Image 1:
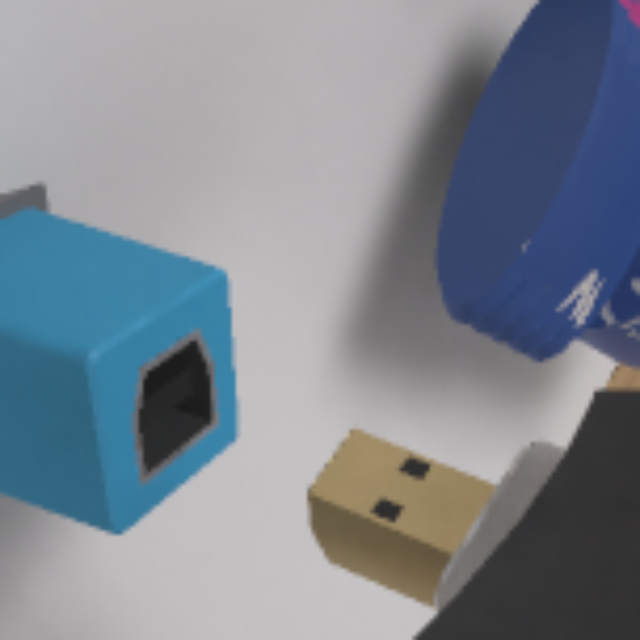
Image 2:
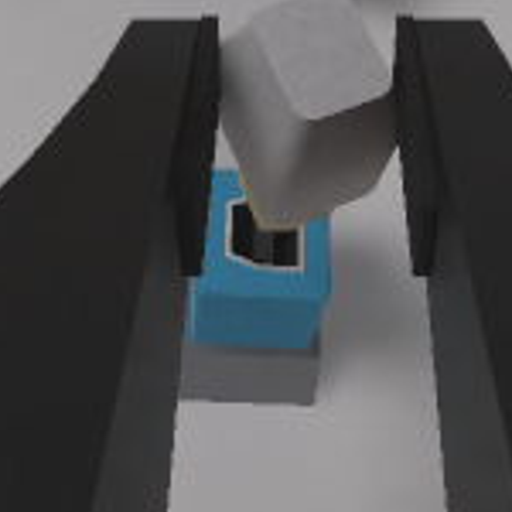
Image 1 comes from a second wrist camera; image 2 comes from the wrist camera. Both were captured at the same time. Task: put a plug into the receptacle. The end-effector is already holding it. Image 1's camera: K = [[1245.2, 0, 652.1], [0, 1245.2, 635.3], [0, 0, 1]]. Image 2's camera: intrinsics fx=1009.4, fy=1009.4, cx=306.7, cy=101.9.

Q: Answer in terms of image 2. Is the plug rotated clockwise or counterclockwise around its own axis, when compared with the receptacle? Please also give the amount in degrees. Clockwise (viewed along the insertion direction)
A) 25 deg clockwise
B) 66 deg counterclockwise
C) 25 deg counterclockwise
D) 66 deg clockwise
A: C

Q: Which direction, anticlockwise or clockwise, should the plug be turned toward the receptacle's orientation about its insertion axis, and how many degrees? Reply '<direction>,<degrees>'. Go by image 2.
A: clockwise,25

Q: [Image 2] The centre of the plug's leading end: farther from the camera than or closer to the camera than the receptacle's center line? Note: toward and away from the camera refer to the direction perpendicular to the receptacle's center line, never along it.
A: closer

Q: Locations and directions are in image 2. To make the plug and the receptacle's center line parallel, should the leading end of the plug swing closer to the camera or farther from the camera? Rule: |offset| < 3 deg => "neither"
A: closer

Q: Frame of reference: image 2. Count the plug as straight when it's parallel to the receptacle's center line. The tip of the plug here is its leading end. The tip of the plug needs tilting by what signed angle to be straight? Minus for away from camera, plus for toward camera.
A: +6°
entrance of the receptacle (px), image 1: (175, 402)
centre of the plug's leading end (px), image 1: (342, 488)
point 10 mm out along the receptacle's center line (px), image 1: (300, 445)
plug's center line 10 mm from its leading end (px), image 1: (469, 541)
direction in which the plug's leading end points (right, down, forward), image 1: [-0.90, -0.38, 0.23]
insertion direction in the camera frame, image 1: [-0.93, -0.33, 0.14]
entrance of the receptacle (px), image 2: (265, 230)
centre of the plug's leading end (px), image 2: (281, 192)
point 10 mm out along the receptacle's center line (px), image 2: (274, 190)
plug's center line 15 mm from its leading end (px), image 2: (299, 129)
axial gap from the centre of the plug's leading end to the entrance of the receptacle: 14.9 mm
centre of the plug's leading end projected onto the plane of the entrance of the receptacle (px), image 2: (266, 253)
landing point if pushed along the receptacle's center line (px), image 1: (151, 422)
